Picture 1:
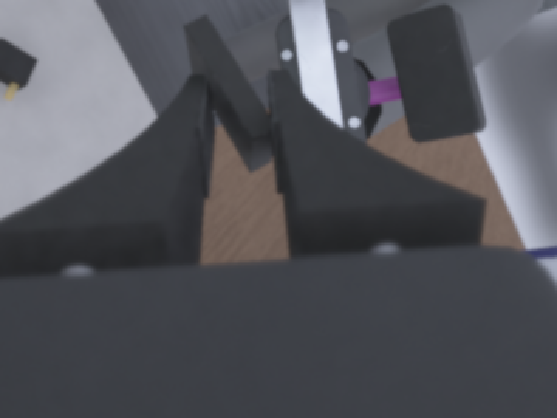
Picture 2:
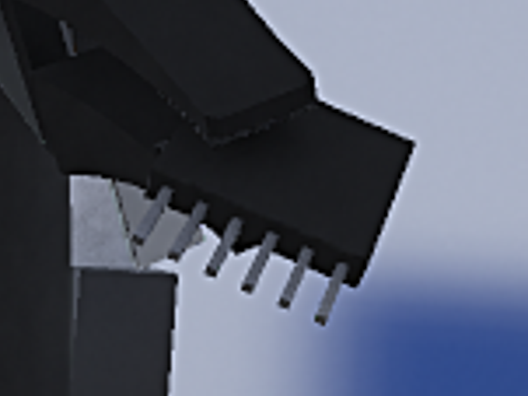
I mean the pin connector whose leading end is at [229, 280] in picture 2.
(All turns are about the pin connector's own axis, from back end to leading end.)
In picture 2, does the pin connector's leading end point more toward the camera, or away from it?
Toward

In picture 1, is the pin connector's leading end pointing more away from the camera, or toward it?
Away

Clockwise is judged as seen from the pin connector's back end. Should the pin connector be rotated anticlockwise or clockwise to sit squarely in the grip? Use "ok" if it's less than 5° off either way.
Clockwise
